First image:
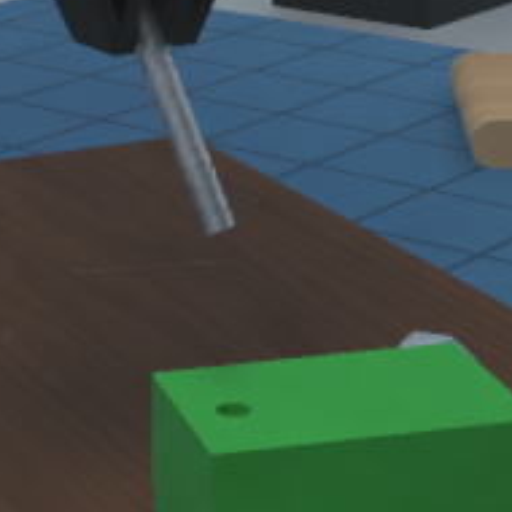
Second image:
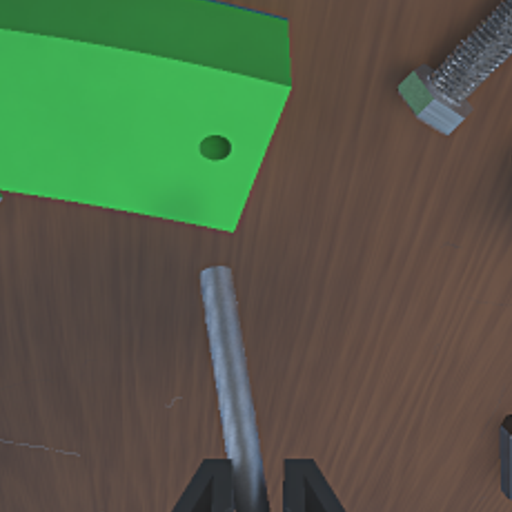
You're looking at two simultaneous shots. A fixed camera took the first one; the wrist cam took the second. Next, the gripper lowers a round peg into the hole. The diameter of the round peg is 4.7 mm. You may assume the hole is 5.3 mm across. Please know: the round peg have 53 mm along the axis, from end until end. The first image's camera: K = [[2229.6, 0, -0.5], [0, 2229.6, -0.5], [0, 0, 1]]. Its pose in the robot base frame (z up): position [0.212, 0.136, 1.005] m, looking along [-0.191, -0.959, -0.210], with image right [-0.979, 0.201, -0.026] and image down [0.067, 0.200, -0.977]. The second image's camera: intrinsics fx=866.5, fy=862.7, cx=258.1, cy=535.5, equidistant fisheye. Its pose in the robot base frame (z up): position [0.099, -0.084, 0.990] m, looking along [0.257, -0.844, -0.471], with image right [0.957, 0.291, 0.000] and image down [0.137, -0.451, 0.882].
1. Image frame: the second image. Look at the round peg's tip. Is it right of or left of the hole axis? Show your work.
Tip at (215, 272), hole at (215, 147)
Gap along the axis ≈ 28.1 mm
Pushed straight in, it lands at (220, 157)
Its miss has a component of 6.1 px right
Scale that way ≈ 6.1 px/mm
Offset = 6.1 / 6.1 = 1.0 mm
=> right

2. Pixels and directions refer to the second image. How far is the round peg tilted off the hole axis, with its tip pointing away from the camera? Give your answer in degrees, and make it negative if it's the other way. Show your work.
If it were straight, the round peg would be seen about 44° from end-on
It's seen about 68° from end-on
Its tail end leans 68 - 44 = 24° farther from the camera, so its tip points closer to the camera
=> -24

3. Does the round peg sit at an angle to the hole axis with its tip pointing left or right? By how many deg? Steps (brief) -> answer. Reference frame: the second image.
Tip at (215, 272)
30 mm back along its center line: (247, 475)
If it were straight, that would be at (208, 444)
The difference has a component of 43.0 px right
At about 7.72 px/mm, that's 43.0 / 7.72 = 5.6 mm
Its tail end leans asin(5.6 / 30) = 11° that way, so its tip points left
=> left, 11°

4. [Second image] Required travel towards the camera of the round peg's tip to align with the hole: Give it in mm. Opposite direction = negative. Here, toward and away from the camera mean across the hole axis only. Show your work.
The second image: tip at (215, 272), hole at (215, 147)
The first image: tip at (220, 230), hole at (233, 409)
Let g be the gap along the axis, d the offset away from the second image's camera, and s the offset to the right in the second image
s ≈ 1.0 mm
In the second image it looks 18.1 mm out along the axis: 0.59 g + 0.81 d = 18.1
In the first image it looks 26.4 mm out along the axis: 0.92 g + 0.33 d - 0.19 s = 26.4
Solving: g = 28.3 mm, d = 1.8 mm
=> 1.8
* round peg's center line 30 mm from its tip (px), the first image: (148, 42)
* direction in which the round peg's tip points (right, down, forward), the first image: [0.35, 0.93, -0.08]
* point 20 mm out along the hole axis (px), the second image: (210, 226)
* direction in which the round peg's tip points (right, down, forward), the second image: [-0.16, -0.99, 0.07]
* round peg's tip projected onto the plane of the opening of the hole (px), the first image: (221, 406)
